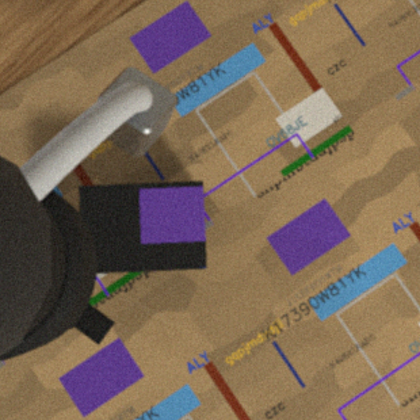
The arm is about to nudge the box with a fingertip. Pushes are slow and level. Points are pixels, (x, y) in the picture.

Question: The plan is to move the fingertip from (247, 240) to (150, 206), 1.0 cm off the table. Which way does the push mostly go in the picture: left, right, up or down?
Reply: left

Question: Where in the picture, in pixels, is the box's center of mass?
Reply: (144, 229)

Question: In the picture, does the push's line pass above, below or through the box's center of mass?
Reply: Above it

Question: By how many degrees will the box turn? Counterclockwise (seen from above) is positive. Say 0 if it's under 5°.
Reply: 39
